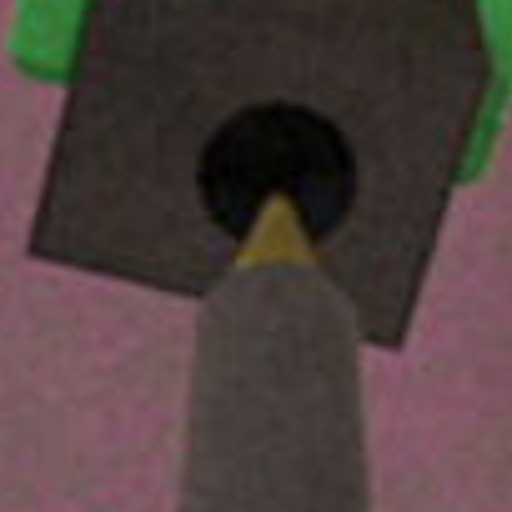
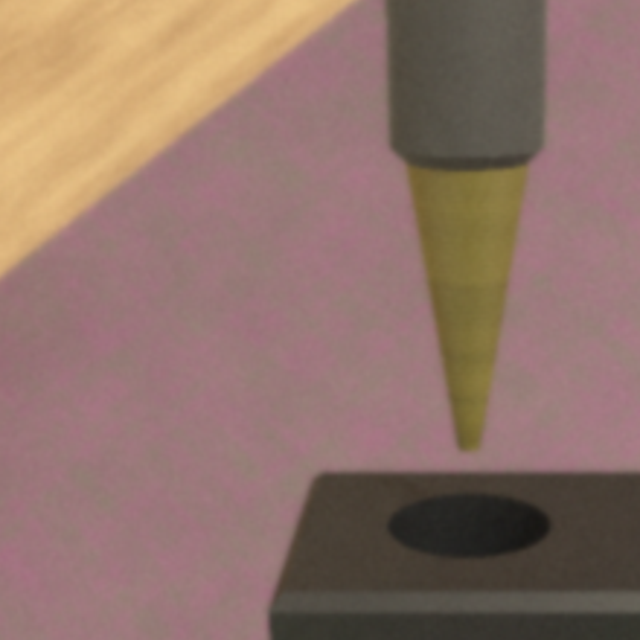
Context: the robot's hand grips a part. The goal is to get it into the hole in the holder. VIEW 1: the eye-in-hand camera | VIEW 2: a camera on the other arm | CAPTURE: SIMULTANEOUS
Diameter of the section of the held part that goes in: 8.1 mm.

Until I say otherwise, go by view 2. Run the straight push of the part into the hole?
Yes. It's lined up and straight, so guide it straight in.
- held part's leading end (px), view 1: (277, 208)
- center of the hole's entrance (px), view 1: (278, 177)
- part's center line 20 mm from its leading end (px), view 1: (276, 334)
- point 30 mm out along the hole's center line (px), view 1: (275, 367)
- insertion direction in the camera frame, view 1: [0.01, -0.31, 0.95]
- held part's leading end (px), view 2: (469, 448)
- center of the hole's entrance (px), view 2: (469, 524)
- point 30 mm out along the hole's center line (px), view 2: (466, 83)
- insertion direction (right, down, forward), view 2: [0.00, 0.95, 0.32]
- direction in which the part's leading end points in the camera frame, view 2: [0.00, 0.95, 0.32]
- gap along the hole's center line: 5.6 mm
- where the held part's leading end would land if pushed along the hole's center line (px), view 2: (469, 524)
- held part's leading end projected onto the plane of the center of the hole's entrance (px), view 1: (278, 177)
